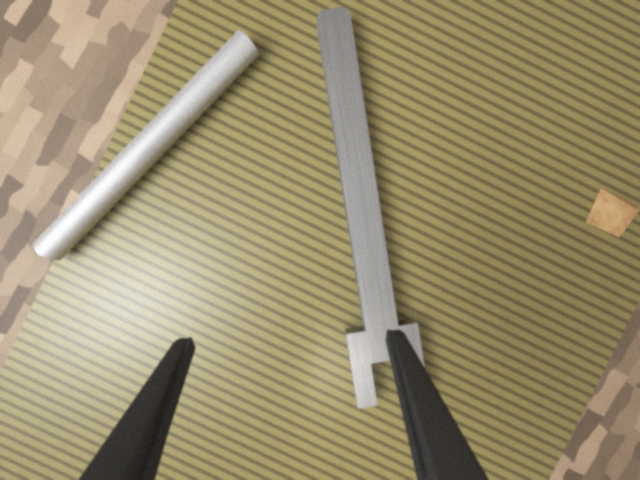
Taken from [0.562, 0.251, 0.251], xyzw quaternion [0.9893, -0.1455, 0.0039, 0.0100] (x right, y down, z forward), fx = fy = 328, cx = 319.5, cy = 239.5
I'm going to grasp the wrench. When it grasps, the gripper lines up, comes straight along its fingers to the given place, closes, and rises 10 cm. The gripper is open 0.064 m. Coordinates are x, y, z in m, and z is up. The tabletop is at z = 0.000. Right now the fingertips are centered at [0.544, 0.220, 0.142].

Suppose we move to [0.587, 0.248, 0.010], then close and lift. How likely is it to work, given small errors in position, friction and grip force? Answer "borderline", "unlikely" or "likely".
likely

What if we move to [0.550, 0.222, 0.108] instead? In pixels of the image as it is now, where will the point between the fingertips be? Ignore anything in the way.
[309, 303]

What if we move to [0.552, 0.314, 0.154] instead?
[222, 36]

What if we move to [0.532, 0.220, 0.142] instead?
[257, 348]

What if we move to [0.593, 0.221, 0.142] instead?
[430, 290]

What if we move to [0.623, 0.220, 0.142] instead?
[517, 269]

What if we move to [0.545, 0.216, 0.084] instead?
[304, 308]

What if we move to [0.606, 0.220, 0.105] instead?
[429, 271]
